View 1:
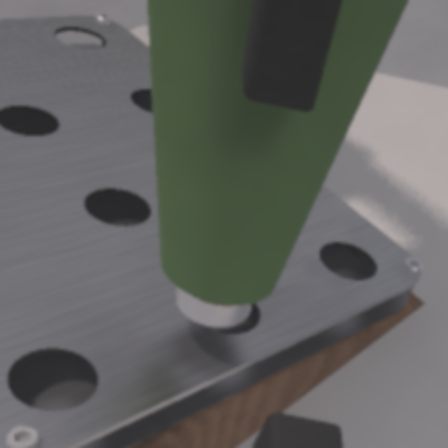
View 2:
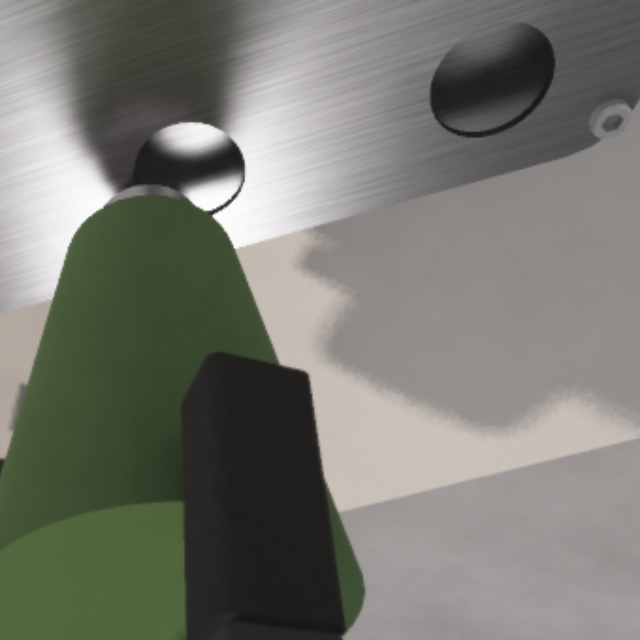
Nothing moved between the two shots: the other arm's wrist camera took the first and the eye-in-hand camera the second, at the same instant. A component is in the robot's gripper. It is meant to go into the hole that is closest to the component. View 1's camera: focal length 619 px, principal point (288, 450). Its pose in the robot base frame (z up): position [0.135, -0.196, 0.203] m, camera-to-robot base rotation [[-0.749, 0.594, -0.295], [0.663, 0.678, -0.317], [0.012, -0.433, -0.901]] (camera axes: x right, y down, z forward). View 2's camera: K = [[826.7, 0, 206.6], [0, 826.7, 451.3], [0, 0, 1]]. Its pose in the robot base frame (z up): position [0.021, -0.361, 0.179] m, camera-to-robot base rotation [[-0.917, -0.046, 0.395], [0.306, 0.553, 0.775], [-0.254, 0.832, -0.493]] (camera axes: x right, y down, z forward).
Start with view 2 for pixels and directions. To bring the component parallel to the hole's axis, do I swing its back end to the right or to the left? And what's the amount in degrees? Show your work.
Tip at (149, 230)
50 mm back along its center line: (160, 471)
If it were straight, that would be at (148, 483)
The difference has a component of 13.3 px to the right
At about 7.89 px/mm, that's 13.3 / 7.89 = 1.7 mm
Its back end leans asin(1.7 / 50) = 2° that way, so its tip points to the left
So: left, 2 deg
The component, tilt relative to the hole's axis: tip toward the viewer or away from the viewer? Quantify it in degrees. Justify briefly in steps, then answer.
Tip at (149, 230)
50 mm back along its center line: (160, 471)
If it were straight, that would be at (148, 483)
The difference has a component of 11.9 px toward the viewer
At about 4.46 px/mm, that's 11.9 / 4.46 = 2.7 mm
Its back end leans asin(2.7 / 50) = 3° that way, so its tip points away from the viewer
So: away, 3 deg
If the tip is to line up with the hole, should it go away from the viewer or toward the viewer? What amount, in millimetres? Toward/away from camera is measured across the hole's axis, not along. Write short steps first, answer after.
View 2: tip at (149, 230), hole at (190, 173)
View 1: tip at (212, 304), hole at (225, 309)
Let g be the gap along the axis, d the offset away from view 2's camera, and s the offset to the right in view 2
s ≈ -6.7 mm
In view 2 it looks 8.6 mm out along the axis: 0.58 g + 0.82 d + 0.03 s = 8.6
In view 1 it looks 0.5 mm out along the axis: 0.77 g - 0.56 d + 0.3 s = 0.5
Solving: g = 7.3 mm, d = 5.6 mm
So: toward, 5.6 mm
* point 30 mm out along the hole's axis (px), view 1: (247, 205)
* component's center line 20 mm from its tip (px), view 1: (227, 229)
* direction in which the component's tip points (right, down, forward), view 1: [-0.25, 0.64, 0.73]
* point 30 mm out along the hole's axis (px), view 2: (195, 301)
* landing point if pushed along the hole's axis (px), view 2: (150, 202)
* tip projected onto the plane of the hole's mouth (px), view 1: (208, 327)
